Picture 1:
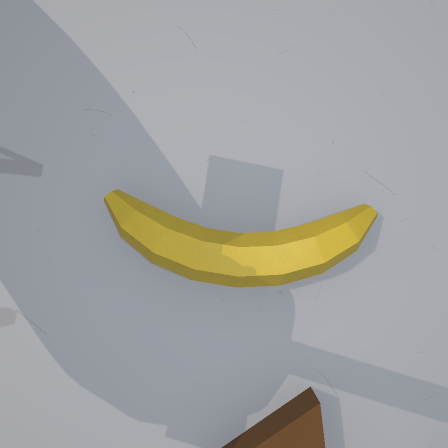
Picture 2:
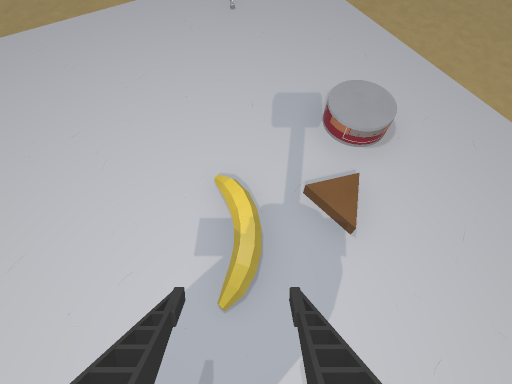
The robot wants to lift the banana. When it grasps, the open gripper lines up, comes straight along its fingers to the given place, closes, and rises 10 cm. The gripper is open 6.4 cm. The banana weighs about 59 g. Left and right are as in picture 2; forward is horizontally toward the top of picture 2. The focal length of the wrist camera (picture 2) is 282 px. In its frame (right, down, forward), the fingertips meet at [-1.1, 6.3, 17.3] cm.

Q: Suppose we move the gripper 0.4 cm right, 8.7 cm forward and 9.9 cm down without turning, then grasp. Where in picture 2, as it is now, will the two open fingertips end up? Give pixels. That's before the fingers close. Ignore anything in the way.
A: [218, 224] and [278, 224]

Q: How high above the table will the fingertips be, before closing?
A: 0.7 cm

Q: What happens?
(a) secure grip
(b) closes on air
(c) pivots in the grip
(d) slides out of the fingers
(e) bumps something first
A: a
